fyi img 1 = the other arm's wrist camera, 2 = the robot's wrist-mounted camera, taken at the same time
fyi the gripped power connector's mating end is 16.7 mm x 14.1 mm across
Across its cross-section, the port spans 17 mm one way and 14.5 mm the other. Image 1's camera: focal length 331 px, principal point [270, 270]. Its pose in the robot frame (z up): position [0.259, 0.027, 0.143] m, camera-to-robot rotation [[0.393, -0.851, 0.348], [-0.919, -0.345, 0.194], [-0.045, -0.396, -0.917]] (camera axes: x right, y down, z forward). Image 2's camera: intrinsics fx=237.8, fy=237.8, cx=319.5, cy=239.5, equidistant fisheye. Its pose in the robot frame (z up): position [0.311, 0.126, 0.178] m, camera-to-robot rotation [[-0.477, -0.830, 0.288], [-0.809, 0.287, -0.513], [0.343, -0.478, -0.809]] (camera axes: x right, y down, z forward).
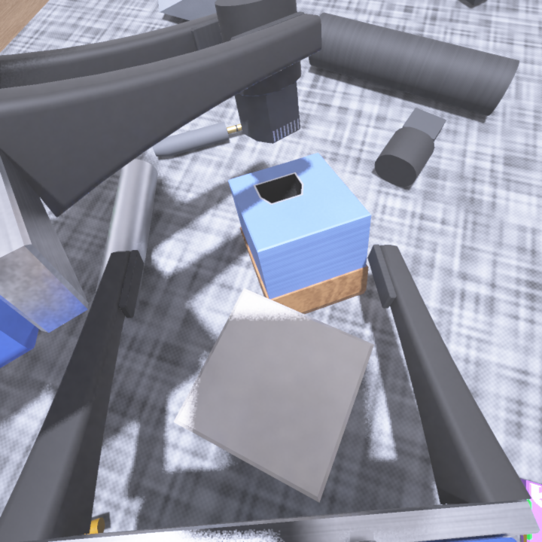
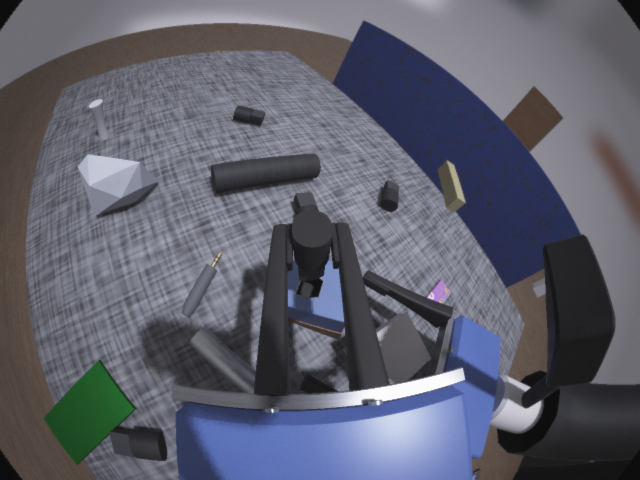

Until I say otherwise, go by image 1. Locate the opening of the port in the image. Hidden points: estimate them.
[280, 188]
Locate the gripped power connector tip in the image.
[274, 130]
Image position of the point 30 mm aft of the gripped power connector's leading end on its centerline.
[258, 24]
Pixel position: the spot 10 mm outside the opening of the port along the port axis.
[277, 166]
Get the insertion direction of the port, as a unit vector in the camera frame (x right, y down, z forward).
[0.15, 0.65, 0.75]
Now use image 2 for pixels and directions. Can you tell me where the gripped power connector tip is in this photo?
[311, 267]
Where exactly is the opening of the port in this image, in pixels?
[310, 285]
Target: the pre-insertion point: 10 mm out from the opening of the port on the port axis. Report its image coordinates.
[310, 279]
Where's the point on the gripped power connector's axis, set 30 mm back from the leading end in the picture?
[311, 236]
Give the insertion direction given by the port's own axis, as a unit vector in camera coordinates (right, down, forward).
[-0.04, 0.59, 0.81]
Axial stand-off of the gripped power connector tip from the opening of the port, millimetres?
24 mm
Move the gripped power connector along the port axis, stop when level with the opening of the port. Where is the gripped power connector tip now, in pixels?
[310, 284]
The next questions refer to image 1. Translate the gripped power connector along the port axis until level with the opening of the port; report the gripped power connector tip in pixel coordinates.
[282, 188]
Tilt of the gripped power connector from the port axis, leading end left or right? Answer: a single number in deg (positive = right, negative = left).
0
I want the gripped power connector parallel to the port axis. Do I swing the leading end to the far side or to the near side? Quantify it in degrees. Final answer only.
0 degrees
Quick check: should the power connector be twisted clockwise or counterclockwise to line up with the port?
clockwise
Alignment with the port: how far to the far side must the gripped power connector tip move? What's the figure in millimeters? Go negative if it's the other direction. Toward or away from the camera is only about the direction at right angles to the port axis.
0
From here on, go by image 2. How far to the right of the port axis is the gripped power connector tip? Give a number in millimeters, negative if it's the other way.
0
